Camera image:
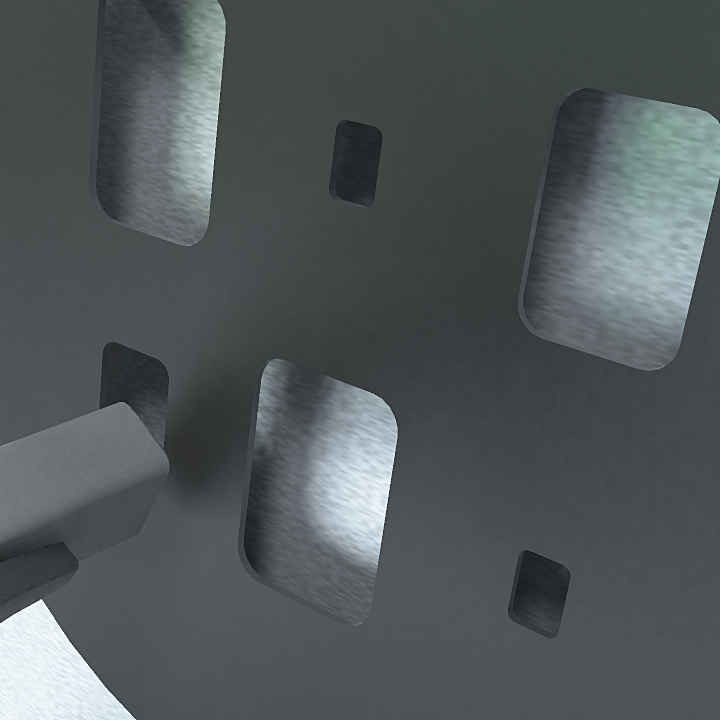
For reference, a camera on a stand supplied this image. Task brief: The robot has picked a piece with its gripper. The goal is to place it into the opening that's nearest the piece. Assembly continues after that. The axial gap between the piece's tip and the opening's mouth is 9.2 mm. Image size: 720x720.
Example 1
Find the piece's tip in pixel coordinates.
[131, 468]
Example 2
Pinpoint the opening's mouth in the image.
[131, 413]
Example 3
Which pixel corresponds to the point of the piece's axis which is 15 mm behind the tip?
[62, 497]
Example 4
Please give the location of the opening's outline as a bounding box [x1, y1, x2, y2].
[96, 337, 170, 488]
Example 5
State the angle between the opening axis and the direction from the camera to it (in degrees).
49
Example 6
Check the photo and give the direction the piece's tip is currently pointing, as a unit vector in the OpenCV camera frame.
[0.68, -0.28, 0.68]
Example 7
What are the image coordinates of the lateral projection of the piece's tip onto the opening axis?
[96, 424]
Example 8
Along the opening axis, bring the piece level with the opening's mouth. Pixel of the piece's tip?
[166, 455]
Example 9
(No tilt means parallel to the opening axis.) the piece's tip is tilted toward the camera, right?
yes
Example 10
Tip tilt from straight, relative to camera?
10° toward the camera.
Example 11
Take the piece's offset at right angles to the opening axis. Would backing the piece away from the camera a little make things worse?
No
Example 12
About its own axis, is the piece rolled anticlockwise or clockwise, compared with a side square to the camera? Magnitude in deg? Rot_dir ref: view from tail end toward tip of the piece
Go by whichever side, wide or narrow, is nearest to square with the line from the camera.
26° anticlockwise
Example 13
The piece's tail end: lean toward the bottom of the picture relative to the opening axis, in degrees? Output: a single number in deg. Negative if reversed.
2
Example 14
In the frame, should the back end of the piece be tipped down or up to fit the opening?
up
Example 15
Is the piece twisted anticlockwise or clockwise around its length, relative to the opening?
Clockwise
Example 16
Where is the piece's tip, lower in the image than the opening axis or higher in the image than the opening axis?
Lower
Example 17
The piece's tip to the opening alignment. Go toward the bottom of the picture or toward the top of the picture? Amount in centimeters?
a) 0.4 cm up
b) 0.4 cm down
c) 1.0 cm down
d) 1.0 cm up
d
